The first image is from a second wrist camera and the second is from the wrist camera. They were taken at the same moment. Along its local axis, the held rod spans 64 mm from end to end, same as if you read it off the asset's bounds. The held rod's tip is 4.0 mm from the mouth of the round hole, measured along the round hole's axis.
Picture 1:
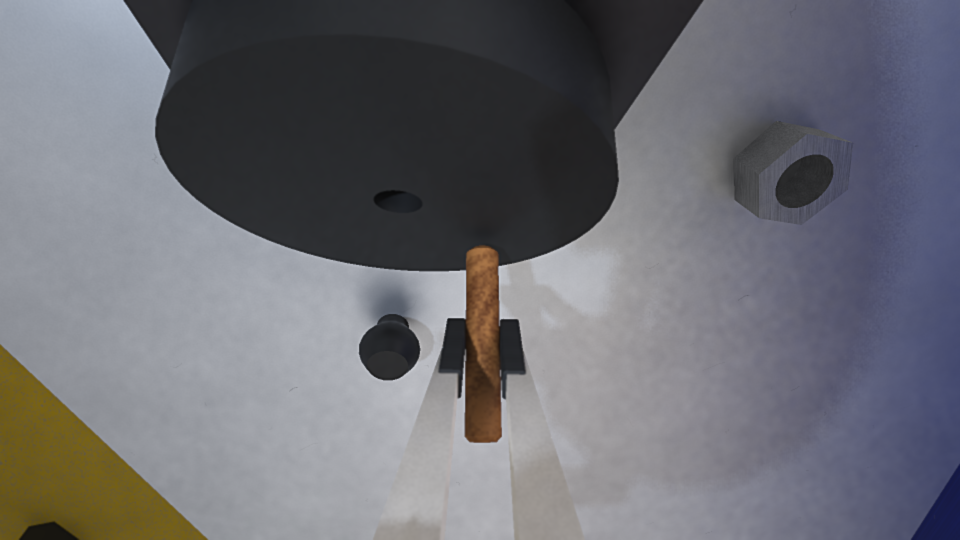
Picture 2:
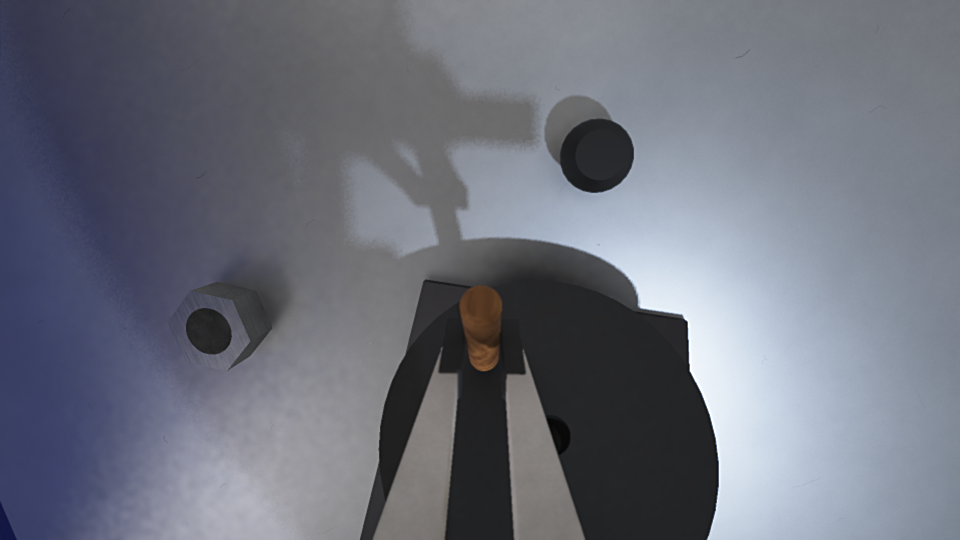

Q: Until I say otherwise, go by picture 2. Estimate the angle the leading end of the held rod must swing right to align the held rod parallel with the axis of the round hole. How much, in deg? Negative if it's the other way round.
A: -1

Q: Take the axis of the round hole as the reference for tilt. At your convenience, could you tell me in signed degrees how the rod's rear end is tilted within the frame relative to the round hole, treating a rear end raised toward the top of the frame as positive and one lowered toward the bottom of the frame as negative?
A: -3°

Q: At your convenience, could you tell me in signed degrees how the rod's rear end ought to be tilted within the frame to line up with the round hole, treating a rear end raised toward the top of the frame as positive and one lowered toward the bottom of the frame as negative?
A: +3°

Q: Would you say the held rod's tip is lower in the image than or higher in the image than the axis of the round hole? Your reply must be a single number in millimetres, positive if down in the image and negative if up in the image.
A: -28.5

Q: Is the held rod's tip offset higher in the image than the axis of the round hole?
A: yes

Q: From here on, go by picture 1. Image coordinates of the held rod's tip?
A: [482, 250]

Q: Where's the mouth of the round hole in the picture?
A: [398, 202]

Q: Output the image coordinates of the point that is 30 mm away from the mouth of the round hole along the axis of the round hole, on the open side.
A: [389, 298]

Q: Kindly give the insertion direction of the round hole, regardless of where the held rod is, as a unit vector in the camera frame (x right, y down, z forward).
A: [0.02, -0.94, 0.33]

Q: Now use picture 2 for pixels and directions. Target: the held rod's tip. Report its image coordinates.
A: [484, 357]

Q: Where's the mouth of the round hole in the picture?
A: [551, 435]

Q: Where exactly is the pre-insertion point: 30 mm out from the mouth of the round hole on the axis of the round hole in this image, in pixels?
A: [564, 423]

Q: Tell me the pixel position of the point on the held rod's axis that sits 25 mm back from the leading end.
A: [483, 340]

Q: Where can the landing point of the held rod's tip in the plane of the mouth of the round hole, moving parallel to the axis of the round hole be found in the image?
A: [483, 359]

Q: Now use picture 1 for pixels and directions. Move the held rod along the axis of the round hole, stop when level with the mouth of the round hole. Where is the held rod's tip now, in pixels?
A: [482, 240]

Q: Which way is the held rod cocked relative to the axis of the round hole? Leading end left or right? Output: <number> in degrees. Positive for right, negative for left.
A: -1

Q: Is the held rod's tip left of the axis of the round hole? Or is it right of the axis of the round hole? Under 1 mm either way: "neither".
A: right
